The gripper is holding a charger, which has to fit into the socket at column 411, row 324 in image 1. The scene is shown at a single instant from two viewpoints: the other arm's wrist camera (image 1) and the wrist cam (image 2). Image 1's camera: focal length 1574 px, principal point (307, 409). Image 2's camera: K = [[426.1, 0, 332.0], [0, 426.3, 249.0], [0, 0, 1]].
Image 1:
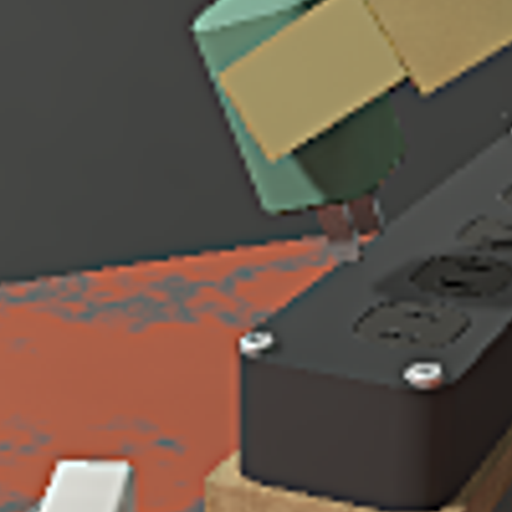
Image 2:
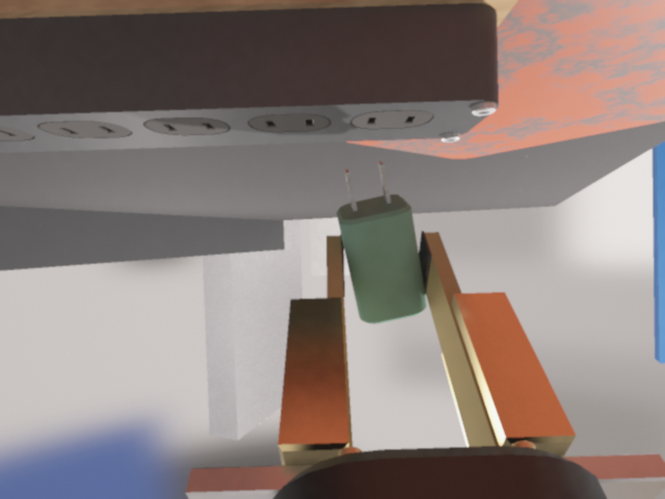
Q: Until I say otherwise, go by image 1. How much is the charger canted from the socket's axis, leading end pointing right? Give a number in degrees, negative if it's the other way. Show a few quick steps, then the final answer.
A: Leading end at (361, 247)
50 mm back along its center line: (279, 26)
If it were straight, that would be at (368, 8)
The difference has a component of 87.9 px left
At about 5.01 px/mm, that's 87.9 / 5.01 = 17.5 mm
Its tail end leans asin(17.5 / 50) = 20° that way, so its leading end points right
=> 20

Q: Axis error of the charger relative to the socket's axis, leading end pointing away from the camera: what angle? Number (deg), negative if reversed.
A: 4

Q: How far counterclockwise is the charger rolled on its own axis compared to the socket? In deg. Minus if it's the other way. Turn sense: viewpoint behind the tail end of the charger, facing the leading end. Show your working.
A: Across its leading end, its midline runs from (348, 249) to (374, 244)
Matched to the socket, that would run from (348, 249) to (374, 244)
So it's rolled about 0°
=> 0

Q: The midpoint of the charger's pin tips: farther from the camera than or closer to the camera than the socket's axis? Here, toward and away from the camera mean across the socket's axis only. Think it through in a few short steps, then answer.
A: Image 1: leading end at (361, 247), socket at (411, 324)
Image 2: leading end at (363, 166), socket at (391, 120)
Let g be the gap along the axis, d the offset away from image 1's camera, and s the offset to the right in image 1
s ≈ -11.0 mm
In image 1 it looks 16.0 mm out along the axis: 0.93 g + 0.37 d + 0.01 s = 16.0
In image 2 it looks -10.4 mm across the axis (right is positive): -0.98 d - 0.21 s = -10.4
Solving: g = 12.2 mm, d = 13.0 mm
=> farther
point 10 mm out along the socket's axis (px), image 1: (413, 279)
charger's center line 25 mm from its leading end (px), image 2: (376, 230)
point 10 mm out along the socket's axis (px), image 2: (392, 151)
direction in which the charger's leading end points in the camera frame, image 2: [-0.21, -0.92, -0.33]
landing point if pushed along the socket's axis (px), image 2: (362, 132)
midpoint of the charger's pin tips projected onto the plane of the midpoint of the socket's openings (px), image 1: (360, 300)
